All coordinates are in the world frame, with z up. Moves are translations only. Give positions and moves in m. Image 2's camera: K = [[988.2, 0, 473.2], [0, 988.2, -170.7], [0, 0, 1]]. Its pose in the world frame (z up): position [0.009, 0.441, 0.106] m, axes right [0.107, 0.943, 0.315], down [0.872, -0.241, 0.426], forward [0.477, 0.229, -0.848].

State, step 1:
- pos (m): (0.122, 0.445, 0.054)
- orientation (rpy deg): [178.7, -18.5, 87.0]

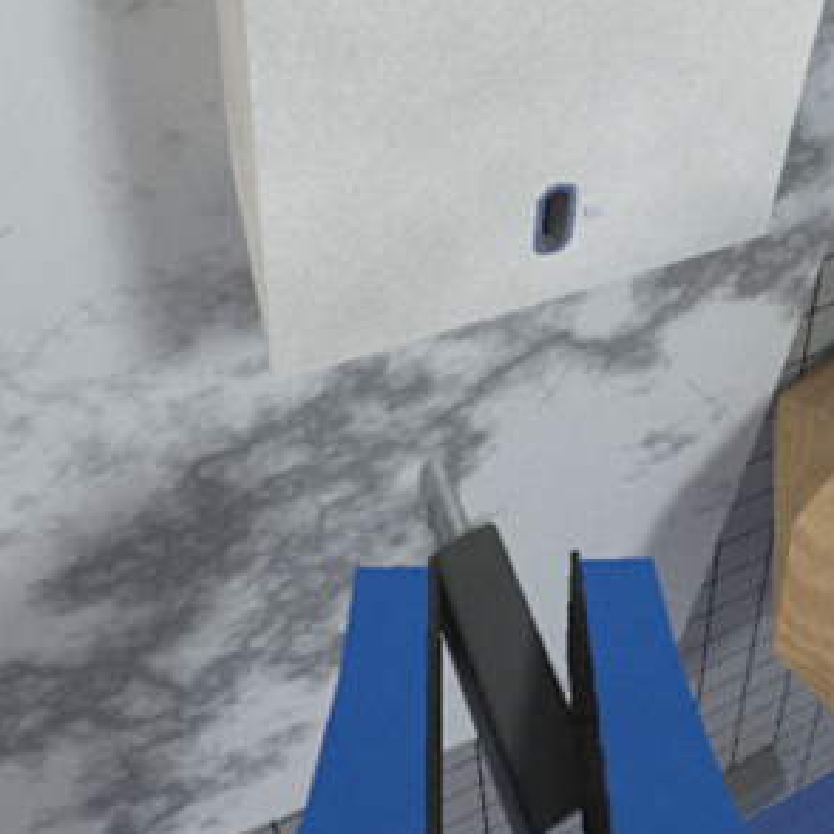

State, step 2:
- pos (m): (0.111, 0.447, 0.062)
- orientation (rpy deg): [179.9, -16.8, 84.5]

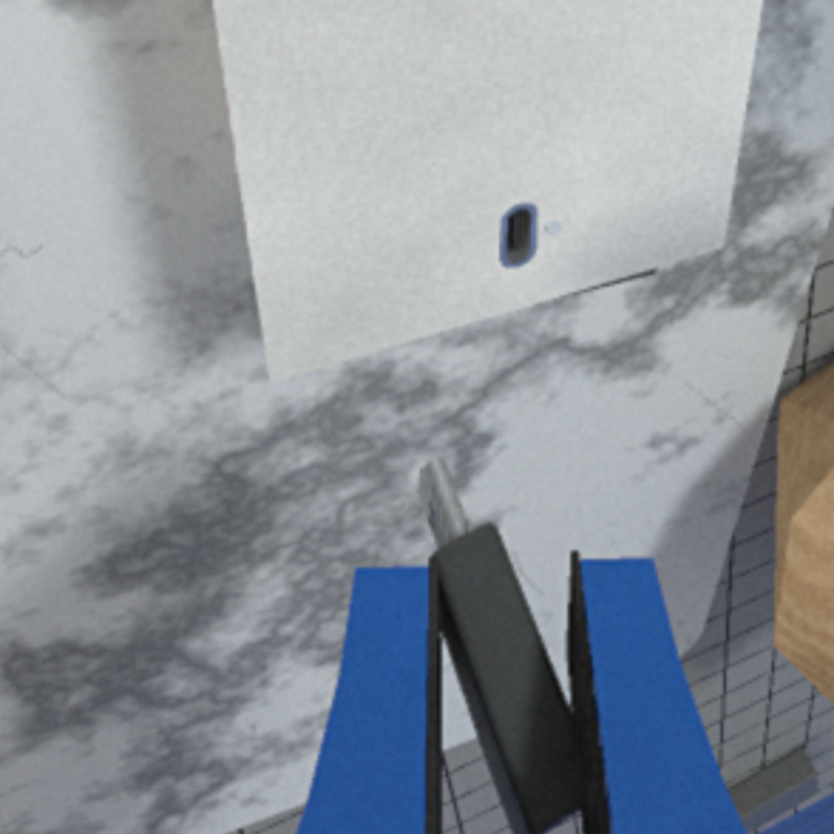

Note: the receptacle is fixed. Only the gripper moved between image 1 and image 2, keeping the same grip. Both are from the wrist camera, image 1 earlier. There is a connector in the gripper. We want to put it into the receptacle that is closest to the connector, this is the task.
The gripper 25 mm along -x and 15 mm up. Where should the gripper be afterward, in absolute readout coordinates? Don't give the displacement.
(0.086, 0.447, 0.077)

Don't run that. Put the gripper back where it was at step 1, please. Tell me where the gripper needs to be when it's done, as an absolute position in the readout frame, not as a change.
(0.122, 0.445, 0.054)

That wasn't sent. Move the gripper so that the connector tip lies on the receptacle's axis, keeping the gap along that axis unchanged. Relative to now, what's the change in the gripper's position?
(-0.003, 0.017, 0.000)
